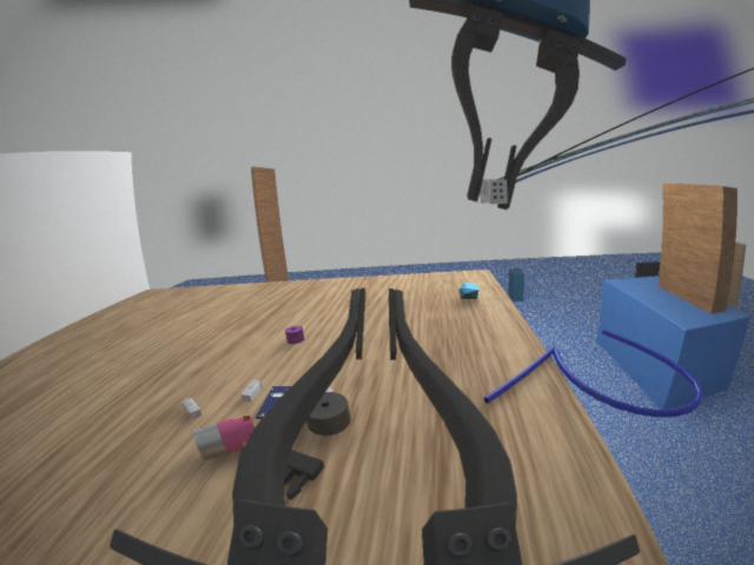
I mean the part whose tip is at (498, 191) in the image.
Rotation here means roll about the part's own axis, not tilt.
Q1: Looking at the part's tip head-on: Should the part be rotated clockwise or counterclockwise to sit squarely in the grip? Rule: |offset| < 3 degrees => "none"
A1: Clockwise
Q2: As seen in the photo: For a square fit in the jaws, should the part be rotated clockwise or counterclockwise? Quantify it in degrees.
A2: Clockwise, 17 degrees
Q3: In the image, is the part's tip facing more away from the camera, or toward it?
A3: Toward
